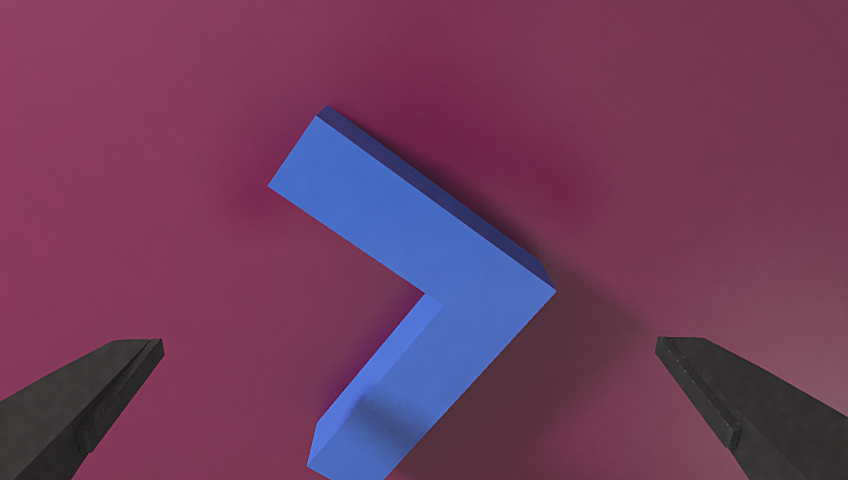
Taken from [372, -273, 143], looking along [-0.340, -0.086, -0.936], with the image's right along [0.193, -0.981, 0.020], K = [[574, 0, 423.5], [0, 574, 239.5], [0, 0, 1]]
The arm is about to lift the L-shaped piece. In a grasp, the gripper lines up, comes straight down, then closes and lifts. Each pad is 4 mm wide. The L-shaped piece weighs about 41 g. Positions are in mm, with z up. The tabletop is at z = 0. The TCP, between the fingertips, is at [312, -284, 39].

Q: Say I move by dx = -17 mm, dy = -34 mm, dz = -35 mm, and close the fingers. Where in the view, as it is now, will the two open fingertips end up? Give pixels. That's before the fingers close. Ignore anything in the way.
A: [340, 350] and [701, 348]

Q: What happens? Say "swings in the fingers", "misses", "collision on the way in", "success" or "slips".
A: success
